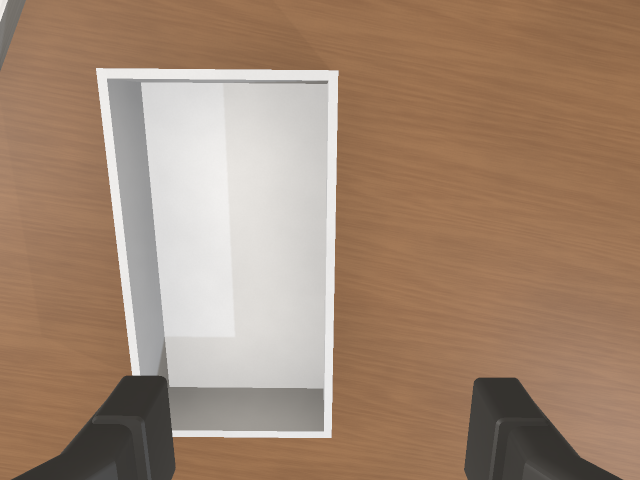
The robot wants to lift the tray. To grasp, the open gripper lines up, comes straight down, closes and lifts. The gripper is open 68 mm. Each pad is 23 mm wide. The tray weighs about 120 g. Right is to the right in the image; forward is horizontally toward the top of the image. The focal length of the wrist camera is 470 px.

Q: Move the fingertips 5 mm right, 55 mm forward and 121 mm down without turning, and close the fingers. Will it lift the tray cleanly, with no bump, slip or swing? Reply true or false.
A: true

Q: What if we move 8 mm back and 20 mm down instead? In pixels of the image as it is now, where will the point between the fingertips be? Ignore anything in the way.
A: (320, 403)

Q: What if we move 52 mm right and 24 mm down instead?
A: (508, 368)

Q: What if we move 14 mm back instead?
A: (320, 477)

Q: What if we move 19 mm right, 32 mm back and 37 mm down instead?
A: (379, 431)

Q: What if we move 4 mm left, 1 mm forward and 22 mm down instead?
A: (306, 370)
